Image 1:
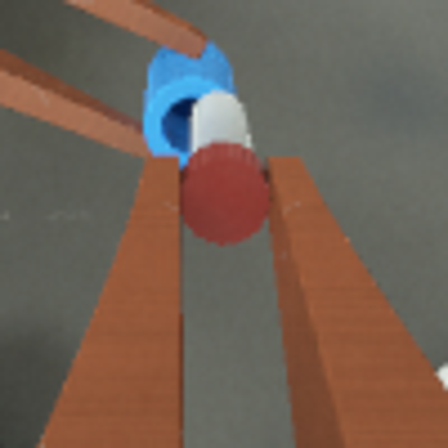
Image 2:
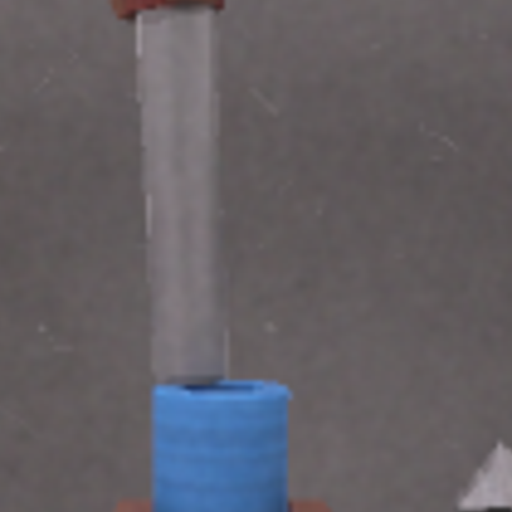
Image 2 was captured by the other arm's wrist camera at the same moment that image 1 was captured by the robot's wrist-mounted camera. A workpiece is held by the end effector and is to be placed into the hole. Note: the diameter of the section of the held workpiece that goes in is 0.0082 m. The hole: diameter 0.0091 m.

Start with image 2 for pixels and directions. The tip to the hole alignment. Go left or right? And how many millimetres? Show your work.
Tip at [192, 380], hole at [220, 387]
Gap along the axis ≈ 0.4 mm
Pushed straight in, it lands at [192, 383]
Its miss has a component of 28.3 px left
Scale that way ≈ 9.16 px/mm
Offset = 28.3 / 9.16 = 3.1 mm
Final answer: 3.1 mm right
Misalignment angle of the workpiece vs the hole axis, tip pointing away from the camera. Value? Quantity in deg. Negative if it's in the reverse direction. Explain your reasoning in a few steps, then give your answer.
If it were straight, the workpiece would be seen about 83° from end-on
It's seen about 80° from end-on
Its tail end leans 83 - 80 = 3° closer to the camera, so its tip points farther from the camera
Final answer: 3
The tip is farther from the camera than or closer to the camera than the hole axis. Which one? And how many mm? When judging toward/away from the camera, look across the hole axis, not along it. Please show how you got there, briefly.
Image 2: tip at [192, 380], hole at [220, 387]
Image 1: tip at [218, 117], hole at [192, 126]
Let g be the gap along the axis, d the offset away from image 2's camera, and s the offset to the right in image 2
s ≈ -3.1 mm
In image 2 it looks 0.8 mm out along the axis: 0.99 g + 0.13 d = 0.8
In image 1 it looks 4.0 mm across the axis (right is positive): 0.88 d - 0.48 s = 4.0
Solving: g = 0.4 mm, d = 2.9 mm
Final answer: 2.9 mm farther
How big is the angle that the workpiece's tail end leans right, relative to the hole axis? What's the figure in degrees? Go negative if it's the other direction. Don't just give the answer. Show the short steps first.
Tip at [192, 380]
30 mm back along its center line: [179, 98]
If it were straight, that would be at [193, 99]
The difference has a component of 14.2 px left
At about 9.47 px/mm, that's 14.2 / 9.47 = 1.5 mm
Its tail end leans asin(1.5 / 30) = 3° that way, so its tip points right
Final answer: -3
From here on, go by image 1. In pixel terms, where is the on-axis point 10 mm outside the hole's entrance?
[193, 145]
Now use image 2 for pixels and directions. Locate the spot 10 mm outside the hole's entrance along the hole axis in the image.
[221, 294]
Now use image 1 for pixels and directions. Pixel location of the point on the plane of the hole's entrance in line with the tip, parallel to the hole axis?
[218, 117]
